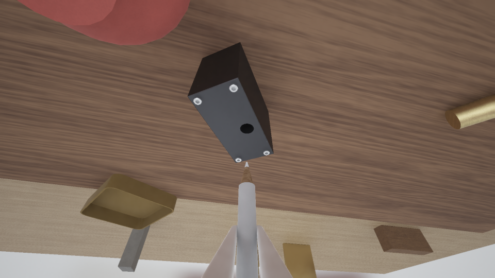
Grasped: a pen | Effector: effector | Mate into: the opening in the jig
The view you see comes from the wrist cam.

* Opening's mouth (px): [246, 128]
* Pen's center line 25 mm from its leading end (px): [246, 193]
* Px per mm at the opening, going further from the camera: 0.9
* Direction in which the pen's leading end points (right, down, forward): [0.00, -0.70, 0.72]
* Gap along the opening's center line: 30.0 mm
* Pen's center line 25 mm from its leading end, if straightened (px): [246, 193]
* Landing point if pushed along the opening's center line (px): [246, 134]
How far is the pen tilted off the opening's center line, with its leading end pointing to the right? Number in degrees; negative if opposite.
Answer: 0
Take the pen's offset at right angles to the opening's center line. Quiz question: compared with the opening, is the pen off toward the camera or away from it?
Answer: Away from it
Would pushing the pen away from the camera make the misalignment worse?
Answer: Yes
